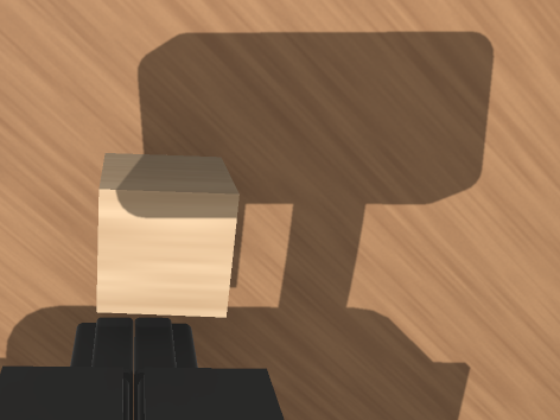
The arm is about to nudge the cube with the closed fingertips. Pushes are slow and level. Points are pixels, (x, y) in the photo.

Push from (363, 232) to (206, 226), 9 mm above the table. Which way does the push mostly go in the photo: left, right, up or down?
left

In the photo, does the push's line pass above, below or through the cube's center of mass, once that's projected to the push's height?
Through it

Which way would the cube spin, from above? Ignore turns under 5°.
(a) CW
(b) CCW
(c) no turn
c
